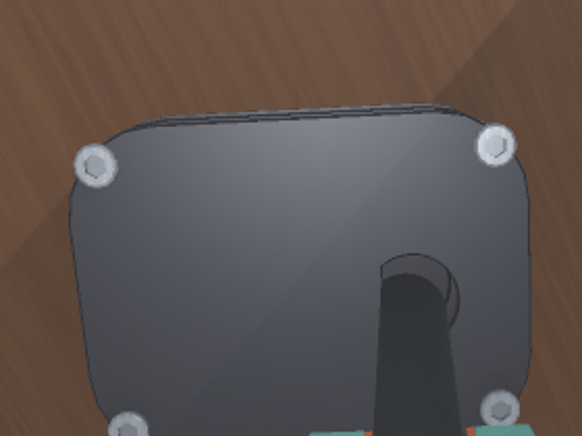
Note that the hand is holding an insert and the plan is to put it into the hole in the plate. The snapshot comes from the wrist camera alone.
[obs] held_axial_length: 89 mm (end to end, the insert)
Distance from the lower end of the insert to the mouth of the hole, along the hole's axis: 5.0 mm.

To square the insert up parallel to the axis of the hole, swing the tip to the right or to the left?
Left
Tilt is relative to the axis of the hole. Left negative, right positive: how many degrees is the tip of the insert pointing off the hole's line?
3°
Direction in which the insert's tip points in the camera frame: [0.00, -0.42, 0.91]
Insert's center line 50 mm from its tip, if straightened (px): (432, 390)
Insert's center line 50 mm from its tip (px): (407, 420)
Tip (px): (406, 313)
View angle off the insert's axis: 15 deg
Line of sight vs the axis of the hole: 11 deg
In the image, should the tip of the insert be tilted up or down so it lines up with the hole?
down
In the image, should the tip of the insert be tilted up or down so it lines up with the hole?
down
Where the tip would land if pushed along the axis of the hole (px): (404, 307)
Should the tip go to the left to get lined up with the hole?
No
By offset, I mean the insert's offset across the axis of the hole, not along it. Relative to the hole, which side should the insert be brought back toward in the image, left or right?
Right
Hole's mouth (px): (412, 301)
